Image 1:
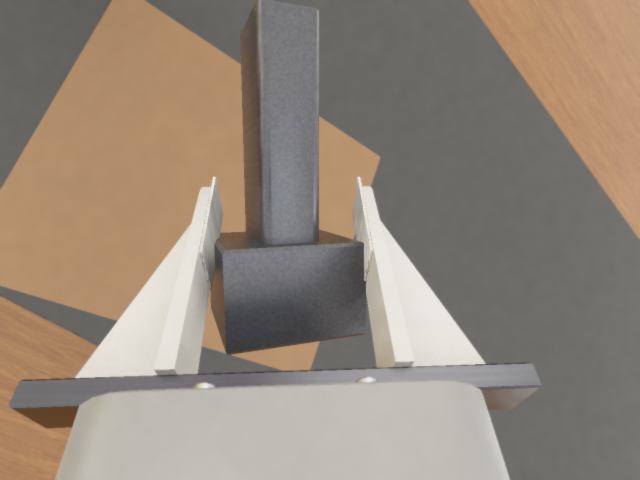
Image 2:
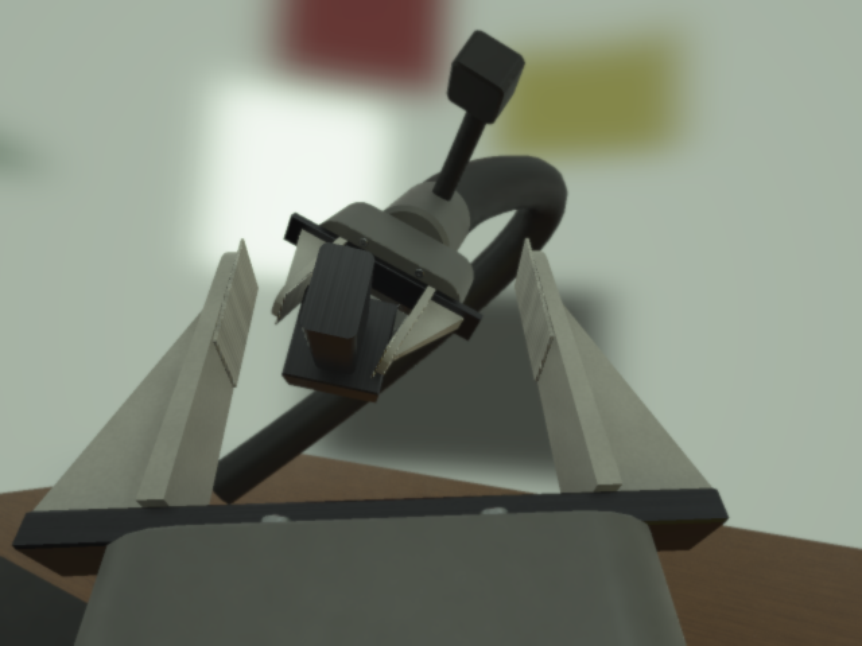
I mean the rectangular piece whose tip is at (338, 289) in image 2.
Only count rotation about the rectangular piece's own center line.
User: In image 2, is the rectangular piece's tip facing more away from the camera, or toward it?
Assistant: toward

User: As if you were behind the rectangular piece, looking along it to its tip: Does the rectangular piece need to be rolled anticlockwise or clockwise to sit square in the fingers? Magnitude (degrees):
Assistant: 16.9° anticlockwise
